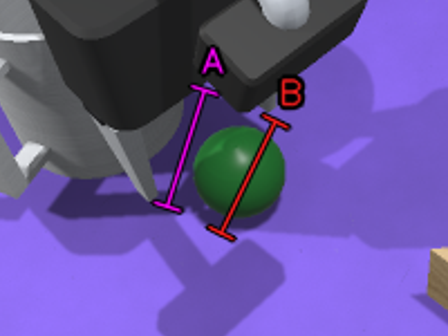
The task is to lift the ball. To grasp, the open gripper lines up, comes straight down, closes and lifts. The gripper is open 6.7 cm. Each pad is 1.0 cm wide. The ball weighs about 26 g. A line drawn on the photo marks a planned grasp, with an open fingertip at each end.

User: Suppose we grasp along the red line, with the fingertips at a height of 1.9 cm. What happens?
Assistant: It's held firmly, and lifts cleanly.
